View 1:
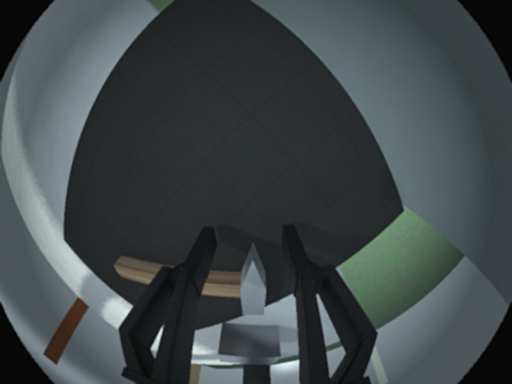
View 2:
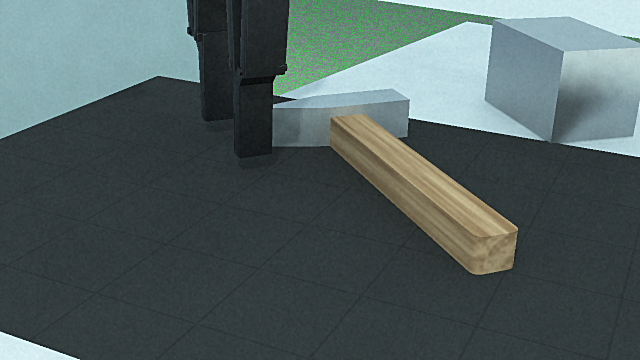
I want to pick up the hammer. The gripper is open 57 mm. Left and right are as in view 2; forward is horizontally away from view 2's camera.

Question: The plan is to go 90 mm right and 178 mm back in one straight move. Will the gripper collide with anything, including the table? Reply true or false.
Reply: false
